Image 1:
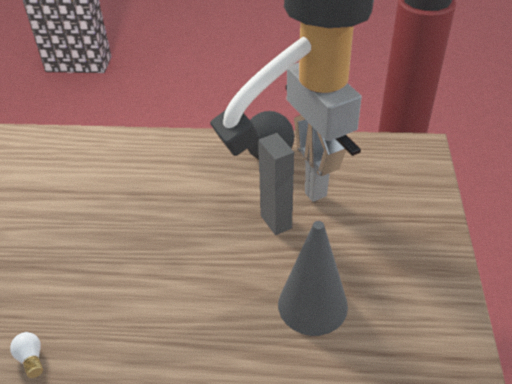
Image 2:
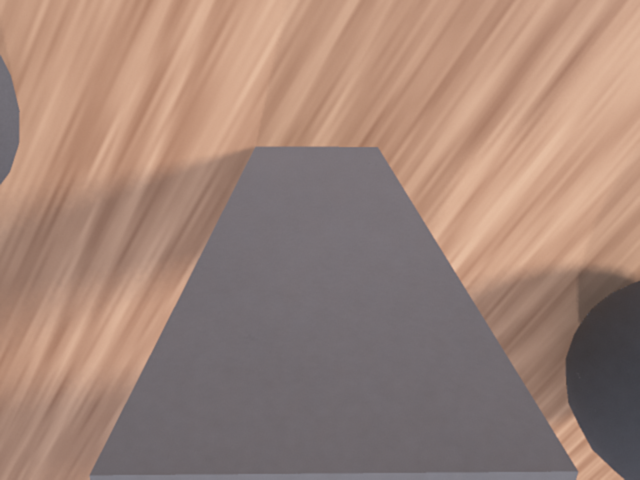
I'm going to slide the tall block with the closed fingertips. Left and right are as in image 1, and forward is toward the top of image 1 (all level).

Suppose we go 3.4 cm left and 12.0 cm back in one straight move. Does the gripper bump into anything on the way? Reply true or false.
true
